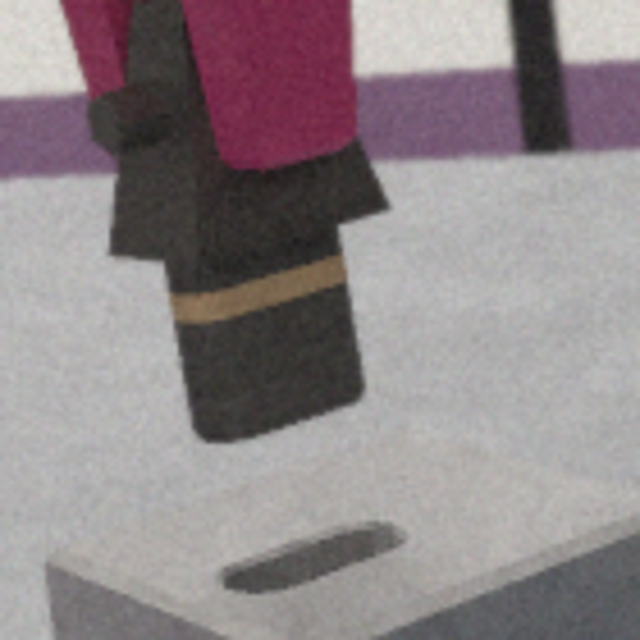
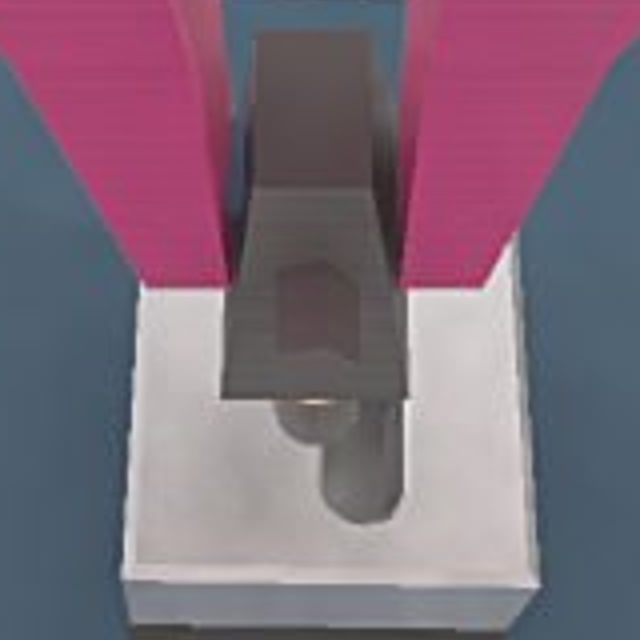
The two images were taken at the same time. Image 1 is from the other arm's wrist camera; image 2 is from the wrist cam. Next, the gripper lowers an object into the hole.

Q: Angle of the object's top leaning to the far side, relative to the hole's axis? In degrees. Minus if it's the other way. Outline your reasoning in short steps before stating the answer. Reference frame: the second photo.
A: Tip at x=317, y=348
30 mm back along its center line: x=314, y=190
If it were straight, that would be at x=342, y=190
The difference has a component of 5.2 px to the near side
At about 12.04 px/mm, that's 5.2 / 12.04 = 0.4 mm
Its top leans asin(0.4 / 30) = 1° that way, so its tip points to the far side
Answer: -1
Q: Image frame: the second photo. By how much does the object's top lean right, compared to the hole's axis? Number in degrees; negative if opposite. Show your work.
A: Tip at x=317, y=348
30 mm back along its center line: x=314, y=190
If it were straight, that would be at x=342, y=190
The difference has a component of 27.7 px left
At about 13.69 px/mm, that's 27.7 / 13.69 = 2.0 mm
Its top leans asin(2.0 / 30) = 4° that way, so its tip points right
Answer: -4
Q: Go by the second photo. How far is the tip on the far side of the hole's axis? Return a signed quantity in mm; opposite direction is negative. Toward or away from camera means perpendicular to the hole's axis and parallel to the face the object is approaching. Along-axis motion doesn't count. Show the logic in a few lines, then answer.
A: The second photo: tip at x=317, y=348, hole at x=364, y=420
The first photo: tip at x=281, y=416, hole at x=312, y=556
Let g be the gap along the axis, d the offset away from the second photo's camera, and s the offset to the right in the second photo
s ≈ -5.7 mm
In the second photo it looks 5.2 mm out along the axis: 0.35 g + 0.94 d + 0.05 s = 5.2
In the first photo it looks 13.1 mm out along the axis: 0.94 g + 0.16 d - 0.31 s = 13.1
Solving: g = 11.8 mm, d = 1.4 mm
Answer: +1.4
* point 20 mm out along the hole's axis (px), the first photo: x=286, y=349
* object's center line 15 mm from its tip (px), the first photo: x=254, y=262
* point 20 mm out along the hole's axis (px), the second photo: x=385, y=340
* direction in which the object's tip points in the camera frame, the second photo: [0.00, 0.45, 0.89]
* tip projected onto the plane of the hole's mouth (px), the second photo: x=309, y=395
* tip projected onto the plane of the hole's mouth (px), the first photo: x=296, y=536
